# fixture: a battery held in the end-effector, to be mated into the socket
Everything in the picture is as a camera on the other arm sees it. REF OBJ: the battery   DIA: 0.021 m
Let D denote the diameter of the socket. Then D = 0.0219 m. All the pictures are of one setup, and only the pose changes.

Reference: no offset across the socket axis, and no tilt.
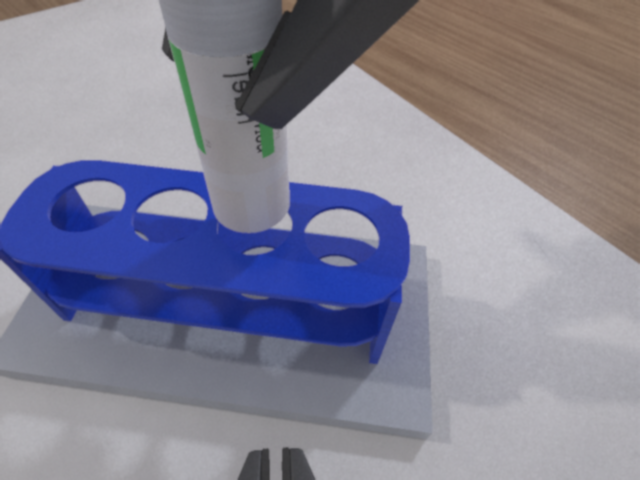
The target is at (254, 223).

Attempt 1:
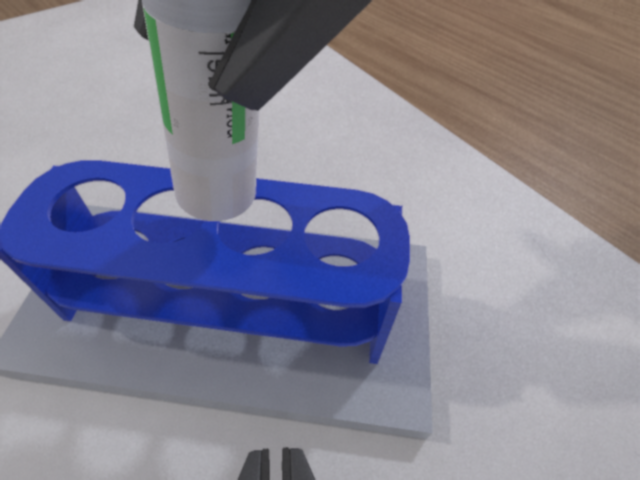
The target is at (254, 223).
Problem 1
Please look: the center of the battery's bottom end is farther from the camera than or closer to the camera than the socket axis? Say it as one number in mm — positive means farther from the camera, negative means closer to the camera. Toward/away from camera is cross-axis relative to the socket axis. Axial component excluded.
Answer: 3
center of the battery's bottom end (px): (215, 191)

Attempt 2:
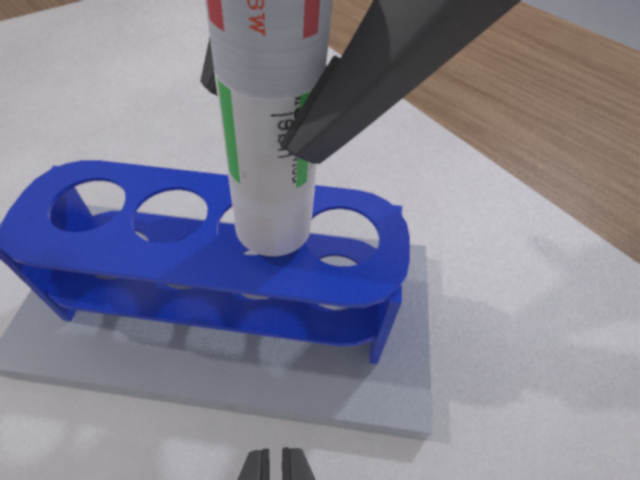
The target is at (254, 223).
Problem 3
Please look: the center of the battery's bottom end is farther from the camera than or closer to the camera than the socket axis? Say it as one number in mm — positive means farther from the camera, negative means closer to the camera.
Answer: -5
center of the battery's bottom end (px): (273, 226)
